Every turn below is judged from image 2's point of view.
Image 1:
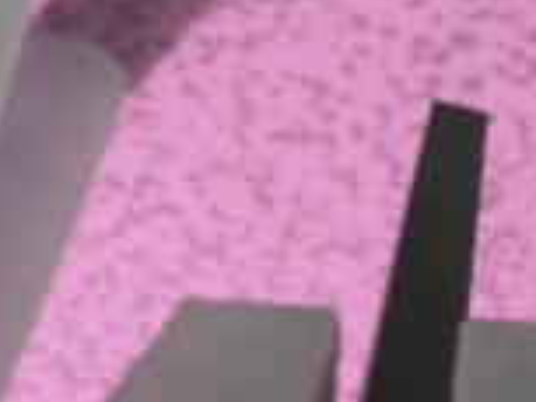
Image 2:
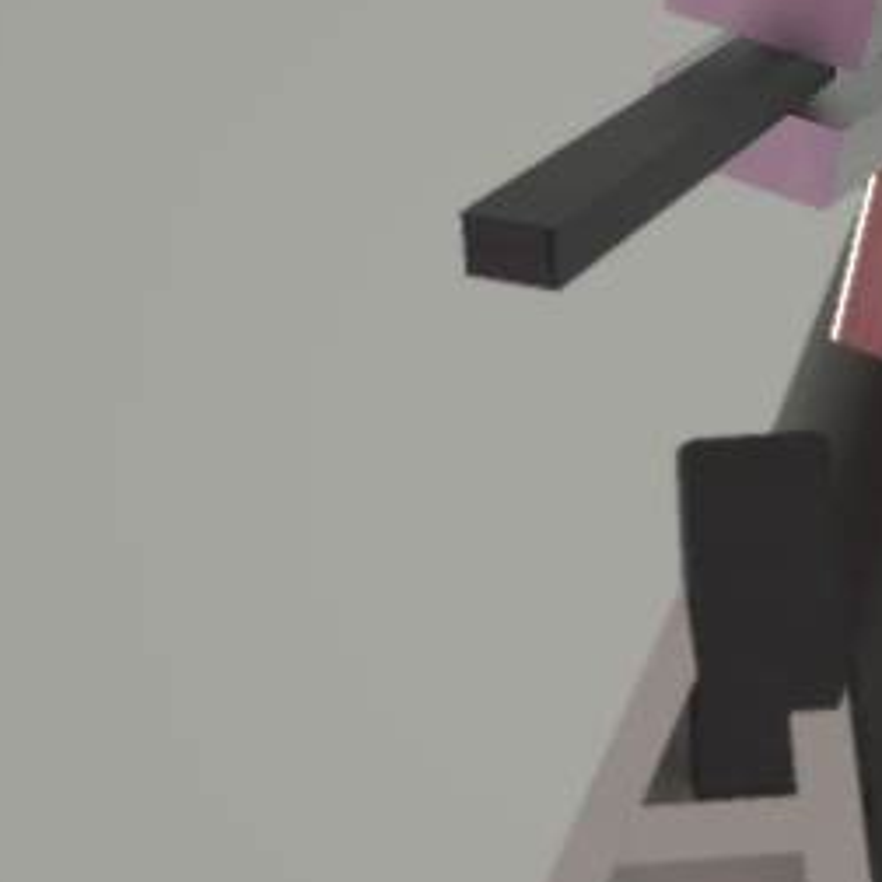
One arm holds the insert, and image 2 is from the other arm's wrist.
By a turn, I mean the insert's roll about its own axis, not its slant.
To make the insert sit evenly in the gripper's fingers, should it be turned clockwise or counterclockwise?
Clockwise

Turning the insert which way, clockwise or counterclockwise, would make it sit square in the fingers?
Clockwise
